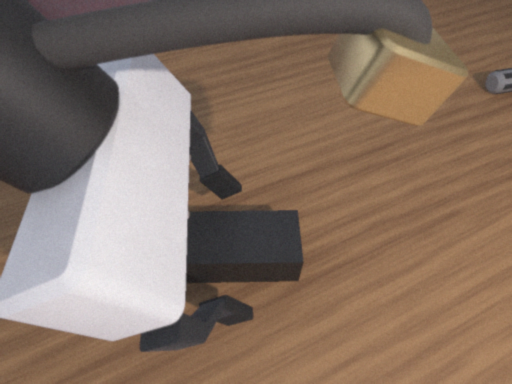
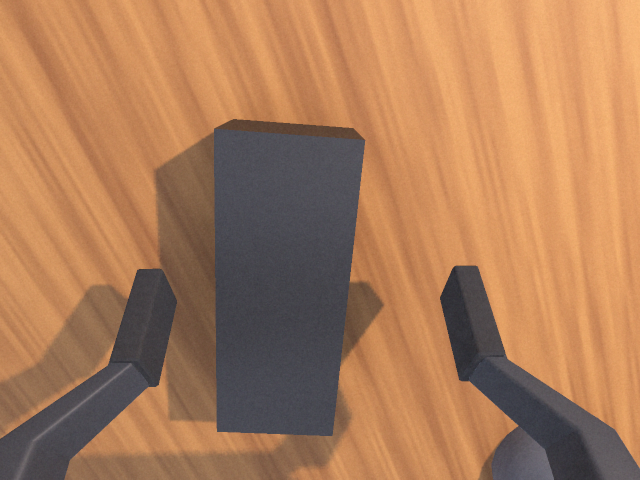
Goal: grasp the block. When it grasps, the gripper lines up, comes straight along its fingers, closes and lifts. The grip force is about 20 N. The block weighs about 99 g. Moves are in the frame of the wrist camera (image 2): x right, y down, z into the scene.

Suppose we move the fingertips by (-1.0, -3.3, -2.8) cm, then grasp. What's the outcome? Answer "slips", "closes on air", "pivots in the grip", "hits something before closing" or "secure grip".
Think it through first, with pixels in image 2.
Open fingertips: (80, 148) and (436, 147)
Their height above the table: 4.4 cm
Way in: clear.
Between the pads: nothing. They close 1.2 cm short of it.
Answer: closes on air
